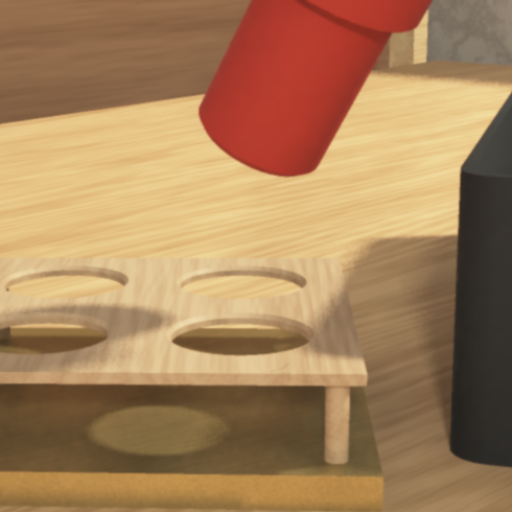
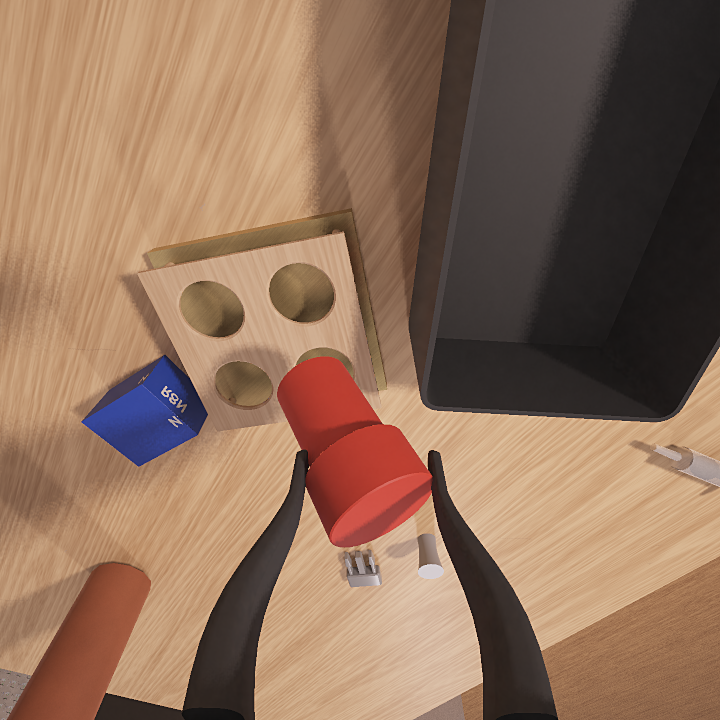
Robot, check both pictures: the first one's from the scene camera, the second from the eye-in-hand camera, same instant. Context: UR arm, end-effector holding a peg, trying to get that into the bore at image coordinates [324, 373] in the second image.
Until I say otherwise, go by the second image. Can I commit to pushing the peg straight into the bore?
No. Swing the peg's back end 30 deg left and 7 deg to the near side, pivoting on its tip. Move the peg 5.4 mm right and 22.0 mm to the far side. Then slide it straight in.
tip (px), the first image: (255, 141)
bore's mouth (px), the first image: (239, 333)
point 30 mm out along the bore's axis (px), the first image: (239, 200)
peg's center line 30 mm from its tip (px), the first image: (313, 30)
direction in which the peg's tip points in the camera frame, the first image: [-0.37, 0.76, 0.54]
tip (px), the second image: (310, 381)
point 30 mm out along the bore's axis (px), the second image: (318, 410)
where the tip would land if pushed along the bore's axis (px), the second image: (319, 335)
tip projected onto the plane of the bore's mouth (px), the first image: (255, 305)

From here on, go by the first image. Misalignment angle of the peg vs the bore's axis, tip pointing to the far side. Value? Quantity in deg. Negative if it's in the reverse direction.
19

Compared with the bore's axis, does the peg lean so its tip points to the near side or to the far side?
far side

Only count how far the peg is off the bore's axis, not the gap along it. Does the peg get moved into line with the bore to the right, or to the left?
left

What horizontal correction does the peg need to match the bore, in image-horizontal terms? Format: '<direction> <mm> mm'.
left 3.5 mm

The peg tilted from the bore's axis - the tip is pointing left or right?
left

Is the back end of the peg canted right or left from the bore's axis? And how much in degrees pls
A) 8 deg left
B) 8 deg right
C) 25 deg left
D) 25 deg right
D
